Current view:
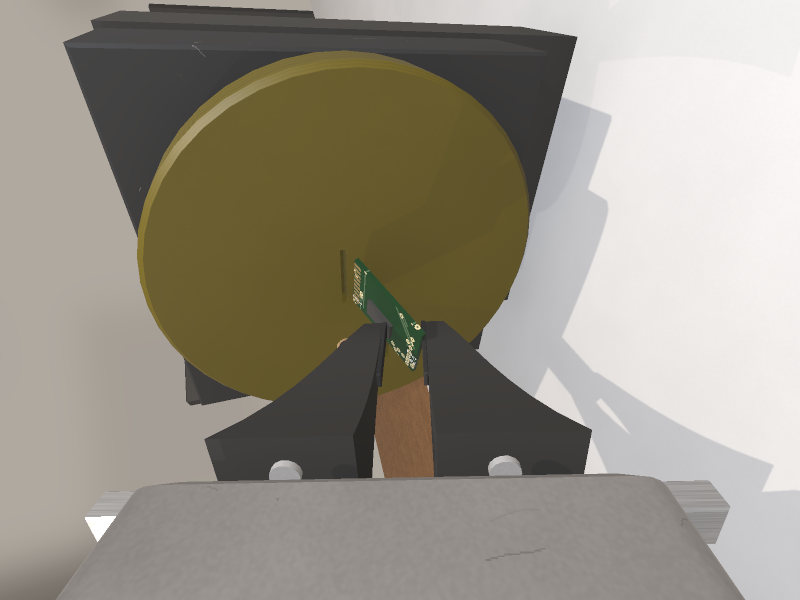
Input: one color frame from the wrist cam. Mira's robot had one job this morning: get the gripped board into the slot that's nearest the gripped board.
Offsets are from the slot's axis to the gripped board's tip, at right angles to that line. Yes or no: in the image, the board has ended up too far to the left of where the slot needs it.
No
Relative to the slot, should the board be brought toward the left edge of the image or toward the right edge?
It should be brought toward the left edge.
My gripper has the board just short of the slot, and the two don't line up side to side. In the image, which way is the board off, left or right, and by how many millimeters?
Right, 3.3 mm
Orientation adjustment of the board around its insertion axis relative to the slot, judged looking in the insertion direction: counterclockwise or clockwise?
clockwise
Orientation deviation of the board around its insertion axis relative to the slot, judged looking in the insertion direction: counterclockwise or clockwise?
counterclockwise
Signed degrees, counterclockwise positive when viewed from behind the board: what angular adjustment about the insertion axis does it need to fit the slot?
-4.0
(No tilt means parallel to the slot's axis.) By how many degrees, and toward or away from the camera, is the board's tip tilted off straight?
19.4 degrees, toward the camera.
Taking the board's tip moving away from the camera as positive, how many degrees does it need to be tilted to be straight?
19.4°
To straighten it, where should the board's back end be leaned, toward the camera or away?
It should be leaned toward the camera.
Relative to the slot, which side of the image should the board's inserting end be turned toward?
Right
